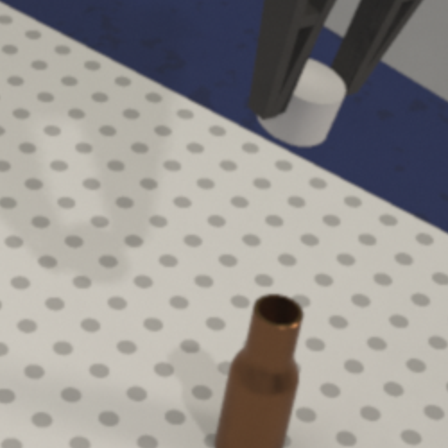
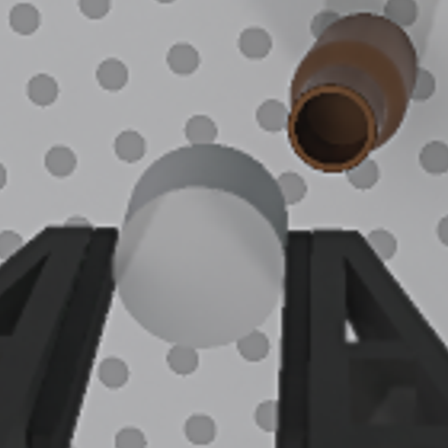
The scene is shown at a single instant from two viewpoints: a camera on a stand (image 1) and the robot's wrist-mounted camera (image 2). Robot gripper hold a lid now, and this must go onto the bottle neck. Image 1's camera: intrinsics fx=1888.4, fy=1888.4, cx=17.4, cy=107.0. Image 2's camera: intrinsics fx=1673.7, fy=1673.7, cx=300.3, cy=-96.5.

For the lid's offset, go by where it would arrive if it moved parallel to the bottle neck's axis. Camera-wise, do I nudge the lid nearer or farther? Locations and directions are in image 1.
farther
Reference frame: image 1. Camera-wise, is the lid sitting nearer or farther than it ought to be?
nearer
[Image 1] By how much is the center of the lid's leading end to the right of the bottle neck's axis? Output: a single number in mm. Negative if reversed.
-6.2
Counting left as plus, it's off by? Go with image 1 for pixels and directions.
6.2 mm
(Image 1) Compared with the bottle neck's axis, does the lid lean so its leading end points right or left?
left
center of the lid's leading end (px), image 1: [291, 123]
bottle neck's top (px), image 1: [278, 310]
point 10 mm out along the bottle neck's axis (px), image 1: [285, 279]
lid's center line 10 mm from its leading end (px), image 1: [306, 88]
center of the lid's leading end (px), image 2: [207, 218]
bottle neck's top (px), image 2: [331, 128]
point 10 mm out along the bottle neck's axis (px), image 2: [322, 145]
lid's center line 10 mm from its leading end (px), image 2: [200, 259]
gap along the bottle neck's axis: 56.8 mm
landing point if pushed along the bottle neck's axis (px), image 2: [286, 105]
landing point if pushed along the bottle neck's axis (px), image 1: [251, 312]
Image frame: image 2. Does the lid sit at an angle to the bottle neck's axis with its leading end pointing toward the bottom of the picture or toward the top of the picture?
up
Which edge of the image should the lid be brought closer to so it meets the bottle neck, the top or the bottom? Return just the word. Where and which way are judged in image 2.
bottom
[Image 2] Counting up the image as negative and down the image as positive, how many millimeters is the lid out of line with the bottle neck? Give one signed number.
-3.0 mm
